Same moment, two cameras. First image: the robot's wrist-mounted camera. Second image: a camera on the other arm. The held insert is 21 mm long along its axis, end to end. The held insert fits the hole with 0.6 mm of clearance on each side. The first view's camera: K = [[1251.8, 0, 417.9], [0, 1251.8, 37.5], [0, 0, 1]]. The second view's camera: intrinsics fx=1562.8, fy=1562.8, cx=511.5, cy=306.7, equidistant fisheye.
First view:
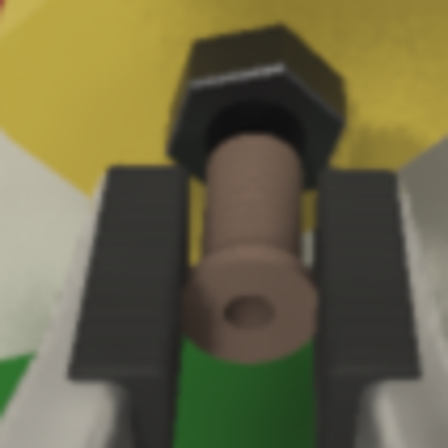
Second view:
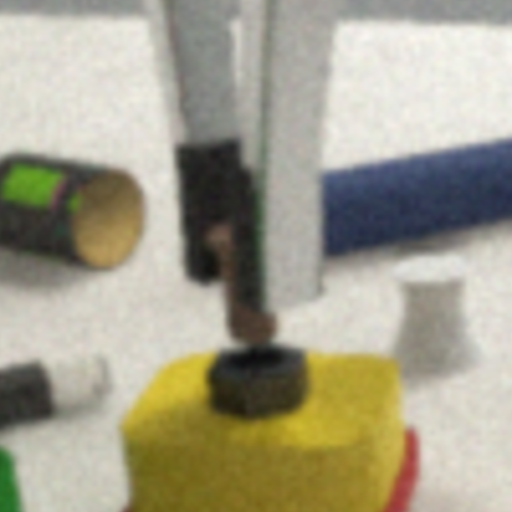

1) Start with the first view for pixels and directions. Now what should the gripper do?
It's lined up and straight, so guide it straight in.
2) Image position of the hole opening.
(255, 140)
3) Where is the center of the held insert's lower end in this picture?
(254, 171)
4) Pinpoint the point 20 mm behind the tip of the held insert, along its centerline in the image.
(249, 303)
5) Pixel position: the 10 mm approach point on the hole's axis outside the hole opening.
(253, 198)
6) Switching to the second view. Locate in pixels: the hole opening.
(256, 359)
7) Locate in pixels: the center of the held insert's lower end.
(253, 333)
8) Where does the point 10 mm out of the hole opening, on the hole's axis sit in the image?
(251, 312)
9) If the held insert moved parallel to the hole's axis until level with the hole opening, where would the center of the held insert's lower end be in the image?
(256, 359)
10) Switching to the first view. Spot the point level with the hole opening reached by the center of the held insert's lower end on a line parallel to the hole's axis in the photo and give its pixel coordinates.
(255, 140)
